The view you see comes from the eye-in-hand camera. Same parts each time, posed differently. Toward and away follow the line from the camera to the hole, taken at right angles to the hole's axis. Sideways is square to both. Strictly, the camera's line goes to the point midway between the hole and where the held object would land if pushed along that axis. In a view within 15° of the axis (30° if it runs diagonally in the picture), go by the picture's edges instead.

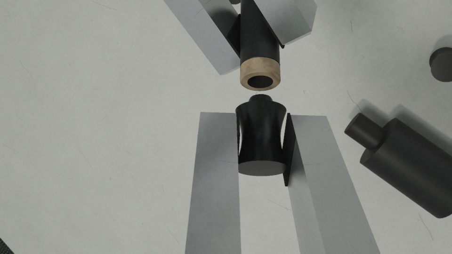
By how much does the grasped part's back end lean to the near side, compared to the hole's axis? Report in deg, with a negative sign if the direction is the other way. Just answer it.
0
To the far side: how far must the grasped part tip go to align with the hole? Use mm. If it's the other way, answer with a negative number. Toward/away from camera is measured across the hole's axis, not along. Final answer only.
0
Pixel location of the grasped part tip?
(260, 99)
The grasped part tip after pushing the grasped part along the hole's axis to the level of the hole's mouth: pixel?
(260, 82)
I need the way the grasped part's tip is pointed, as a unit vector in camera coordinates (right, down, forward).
[0.02, -0.92, 0.39]

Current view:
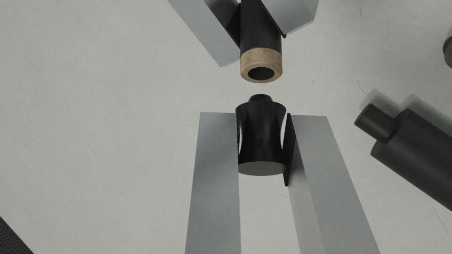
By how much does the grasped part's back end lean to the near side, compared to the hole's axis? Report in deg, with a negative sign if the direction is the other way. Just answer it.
0
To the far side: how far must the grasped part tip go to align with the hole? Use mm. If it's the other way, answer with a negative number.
-7
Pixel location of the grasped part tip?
(260, 98)
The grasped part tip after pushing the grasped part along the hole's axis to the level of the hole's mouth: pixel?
(260, 82)
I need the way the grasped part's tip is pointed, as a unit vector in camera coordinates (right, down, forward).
[0.02, -0.93, 0.37]

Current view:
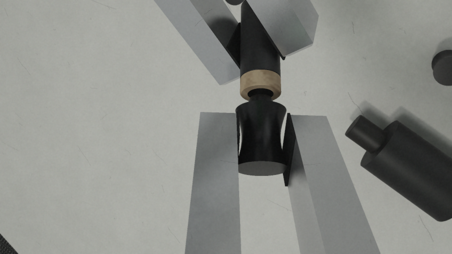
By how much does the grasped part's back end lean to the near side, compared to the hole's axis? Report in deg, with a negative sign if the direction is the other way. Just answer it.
0
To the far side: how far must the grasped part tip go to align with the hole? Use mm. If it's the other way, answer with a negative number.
0
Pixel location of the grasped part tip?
(260, 98)
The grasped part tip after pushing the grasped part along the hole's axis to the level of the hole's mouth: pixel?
(260, 94)
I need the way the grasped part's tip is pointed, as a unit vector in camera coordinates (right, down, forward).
[0.02, -0.93, 0.37]

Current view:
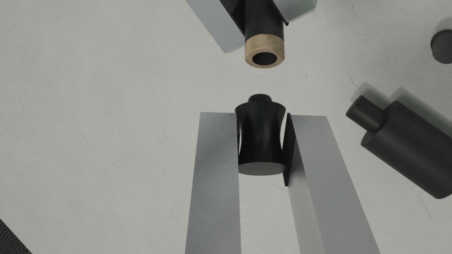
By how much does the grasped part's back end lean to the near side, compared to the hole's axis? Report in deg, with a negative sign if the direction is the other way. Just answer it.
-1
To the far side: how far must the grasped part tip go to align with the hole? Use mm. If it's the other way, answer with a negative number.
0
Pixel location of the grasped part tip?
(259, 98)
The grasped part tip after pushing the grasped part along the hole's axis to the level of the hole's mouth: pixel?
(259, 59)
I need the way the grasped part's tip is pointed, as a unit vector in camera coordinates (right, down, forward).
[0.01, -0.94, 0.35]

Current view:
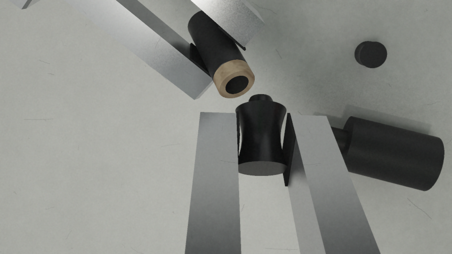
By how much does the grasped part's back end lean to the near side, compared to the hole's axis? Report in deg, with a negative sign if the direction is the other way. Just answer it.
-7
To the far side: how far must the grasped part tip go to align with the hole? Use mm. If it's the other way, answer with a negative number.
0
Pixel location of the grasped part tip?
(260, 98)
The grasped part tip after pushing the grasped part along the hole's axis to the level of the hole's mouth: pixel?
(248, 78)
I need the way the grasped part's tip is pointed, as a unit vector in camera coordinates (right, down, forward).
[0.02, -0.93, 0.37]

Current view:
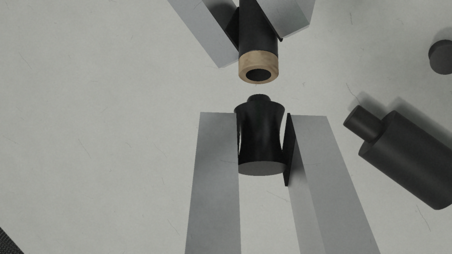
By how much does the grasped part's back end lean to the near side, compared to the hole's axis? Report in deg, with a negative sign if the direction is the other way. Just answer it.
0
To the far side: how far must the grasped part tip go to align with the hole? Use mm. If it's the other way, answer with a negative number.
0
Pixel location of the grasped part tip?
(258, 98)
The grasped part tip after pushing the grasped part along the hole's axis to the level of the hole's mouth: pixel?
(258, 74)
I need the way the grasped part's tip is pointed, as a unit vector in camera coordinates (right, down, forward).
[0.00, -0.93, 0.37]
